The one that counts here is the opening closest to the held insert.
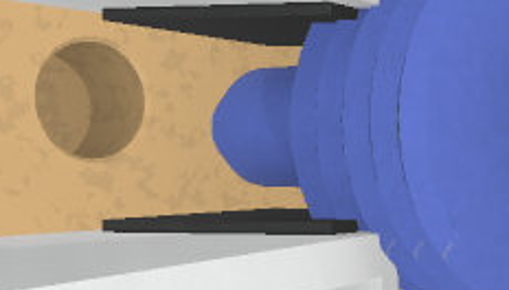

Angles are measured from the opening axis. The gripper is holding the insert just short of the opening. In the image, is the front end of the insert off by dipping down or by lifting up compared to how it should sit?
up
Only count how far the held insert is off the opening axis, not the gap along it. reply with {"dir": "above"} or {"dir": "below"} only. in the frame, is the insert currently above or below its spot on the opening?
{"dir": "below"}
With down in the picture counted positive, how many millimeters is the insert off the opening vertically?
4.2 mm
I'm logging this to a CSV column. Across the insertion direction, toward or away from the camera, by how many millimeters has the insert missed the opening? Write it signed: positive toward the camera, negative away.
-1.0
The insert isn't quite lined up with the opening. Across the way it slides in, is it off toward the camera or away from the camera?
away
